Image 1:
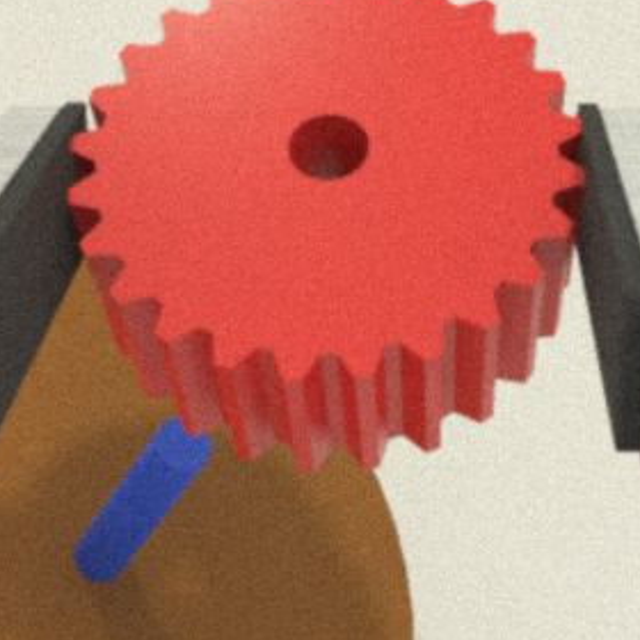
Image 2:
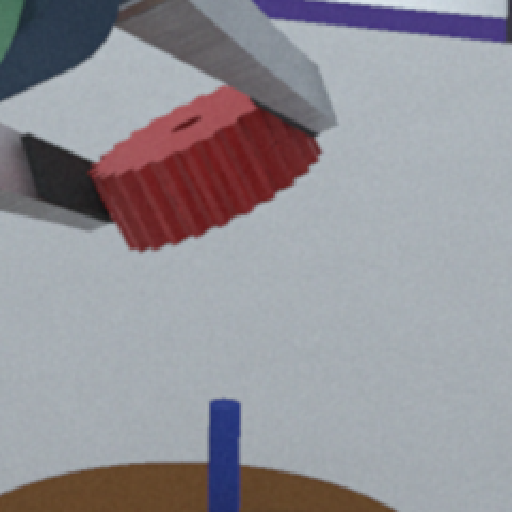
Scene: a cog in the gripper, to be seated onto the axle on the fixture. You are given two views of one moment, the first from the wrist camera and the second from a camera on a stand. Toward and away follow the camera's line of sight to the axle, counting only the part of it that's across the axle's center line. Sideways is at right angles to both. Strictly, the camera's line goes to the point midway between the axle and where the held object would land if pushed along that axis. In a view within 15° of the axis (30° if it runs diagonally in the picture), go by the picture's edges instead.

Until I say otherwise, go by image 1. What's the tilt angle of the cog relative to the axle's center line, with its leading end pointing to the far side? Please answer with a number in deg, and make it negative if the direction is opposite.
17

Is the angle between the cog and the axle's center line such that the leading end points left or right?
Right

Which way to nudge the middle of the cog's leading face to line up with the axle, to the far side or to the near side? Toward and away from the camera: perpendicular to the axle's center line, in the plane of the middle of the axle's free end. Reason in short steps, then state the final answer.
Image 1: leading end at (338, 252), axle at (183, 444)
Image 2: leading end at (224, 197), axle at (224, 403)
Let g be the gap along the axis, d the offset away from image 1's camera, and s the offset to the right in image 1
s ≈ 1.1 mm
In image 1 it looks 25.9 mm out along the axis: 0.54 g + 0.84 d = 25.9
In image 2 it looks 48.3 mm out along the axis: 0.94 g + 0.27 d - 0.21 s = 48.3
Solving: g = 52.5 mm, d = -2.9 mm
Final answer: Far side
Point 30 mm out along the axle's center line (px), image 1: (267, 331)
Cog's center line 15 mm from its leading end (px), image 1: (331, 174)
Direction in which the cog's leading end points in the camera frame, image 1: [-0.01, 0.63, 0.78]
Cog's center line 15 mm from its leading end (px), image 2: (195, 142)
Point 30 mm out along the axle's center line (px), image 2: (226, 285)
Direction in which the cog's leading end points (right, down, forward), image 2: [0.46, 0.87, 0.18]
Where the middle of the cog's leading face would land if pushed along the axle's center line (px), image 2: (221, 408)
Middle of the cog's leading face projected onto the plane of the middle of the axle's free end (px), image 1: (178, 464)
